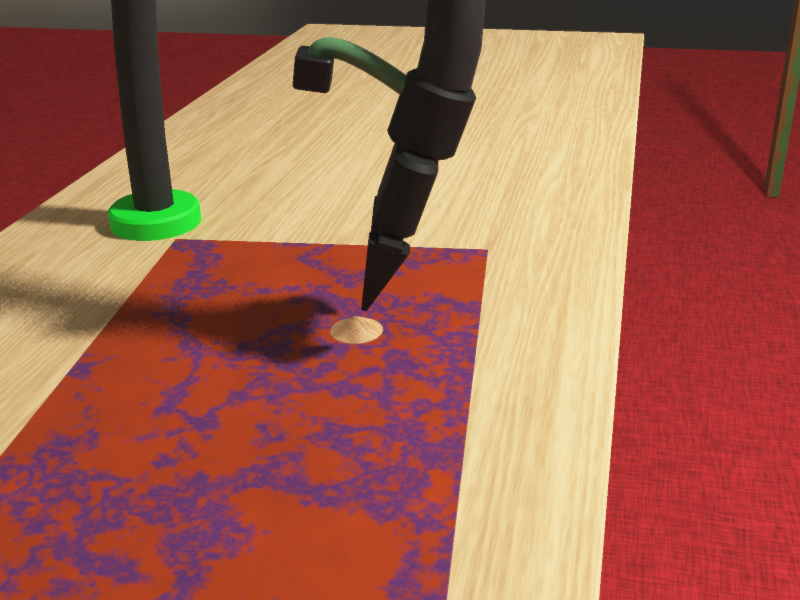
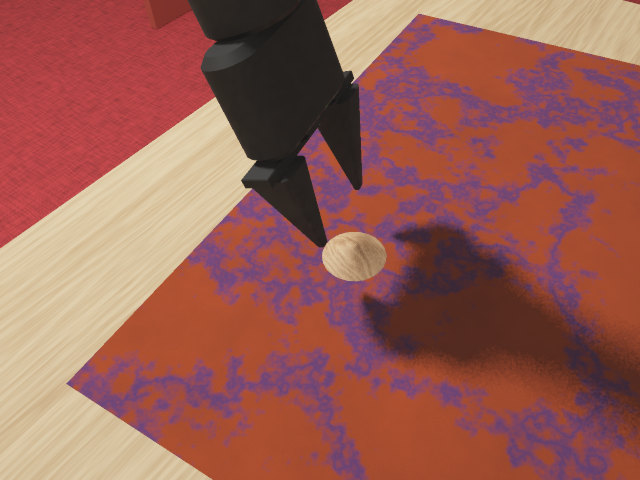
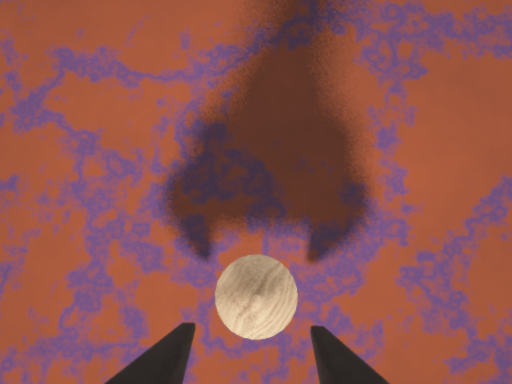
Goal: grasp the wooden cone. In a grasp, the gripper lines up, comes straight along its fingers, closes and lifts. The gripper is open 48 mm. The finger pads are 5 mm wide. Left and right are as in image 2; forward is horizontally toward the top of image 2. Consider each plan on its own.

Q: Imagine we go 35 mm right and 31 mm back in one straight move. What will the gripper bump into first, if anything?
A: Nothing

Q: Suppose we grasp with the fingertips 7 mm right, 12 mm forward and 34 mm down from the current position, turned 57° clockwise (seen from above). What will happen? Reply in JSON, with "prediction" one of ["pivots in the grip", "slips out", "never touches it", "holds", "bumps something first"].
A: {"prediction": "bumps something first"}
